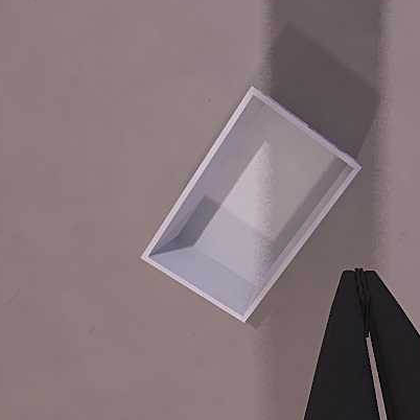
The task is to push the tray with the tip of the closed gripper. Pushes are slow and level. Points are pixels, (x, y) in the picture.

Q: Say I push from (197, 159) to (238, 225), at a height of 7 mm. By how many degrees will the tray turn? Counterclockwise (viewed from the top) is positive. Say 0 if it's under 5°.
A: 30
